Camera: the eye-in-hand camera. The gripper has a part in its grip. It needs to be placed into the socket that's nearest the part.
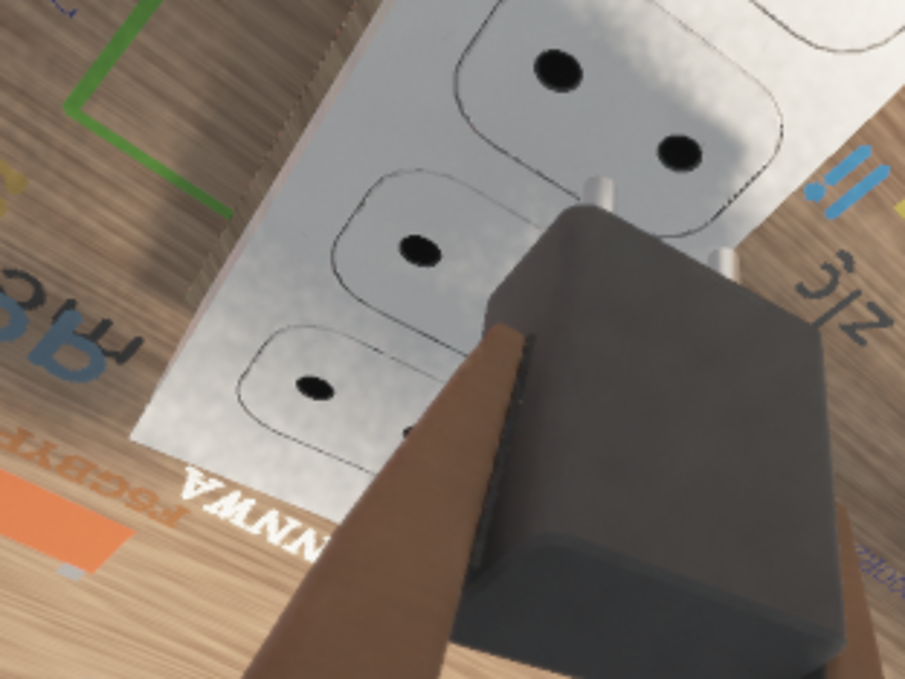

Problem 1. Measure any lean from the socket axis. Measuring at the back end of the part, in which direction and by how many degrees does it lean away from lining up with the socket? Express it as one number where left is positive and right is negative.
-4°
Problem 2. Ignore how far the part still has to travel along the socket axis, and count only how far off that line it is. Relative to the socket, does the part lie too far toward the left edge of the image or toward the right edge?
It lies too far toward the right edge.
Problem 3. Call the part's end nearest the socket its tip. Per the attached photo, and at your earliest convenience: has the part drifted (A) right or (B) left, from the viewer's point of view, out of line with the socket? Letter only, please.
A
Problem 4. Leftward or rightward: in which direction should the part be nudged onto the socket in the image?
Leftward
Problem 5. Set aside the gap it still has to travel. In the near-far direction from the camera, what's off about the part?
It's too far from the camera.
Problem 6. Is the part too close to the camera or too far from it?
Too far
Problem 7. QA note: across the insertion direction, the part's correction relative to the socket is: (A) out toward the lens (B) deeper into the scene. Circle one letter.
A
